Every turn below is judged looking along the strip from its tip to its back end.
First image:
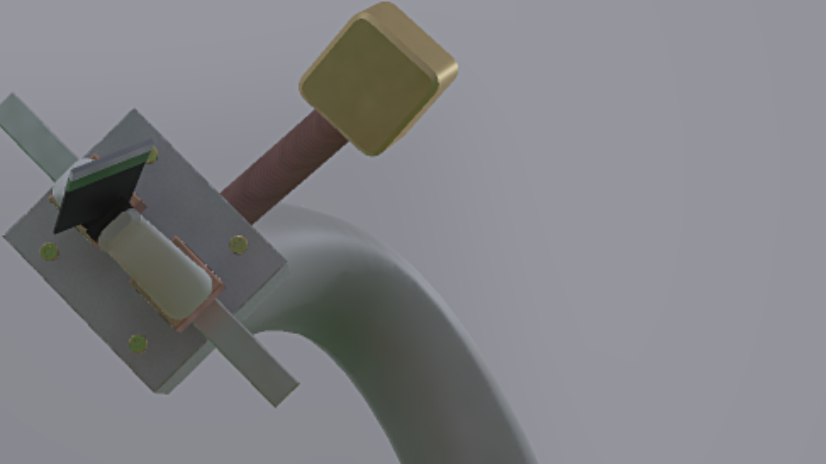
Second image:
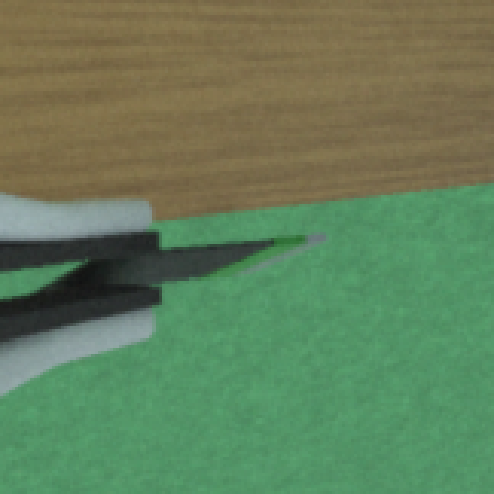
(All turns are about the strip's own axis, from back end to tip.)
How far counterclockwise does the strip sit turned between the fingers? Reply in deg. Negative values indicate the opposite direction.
-19
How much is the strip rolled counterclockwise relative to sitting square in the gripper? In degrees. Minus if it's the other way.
-19
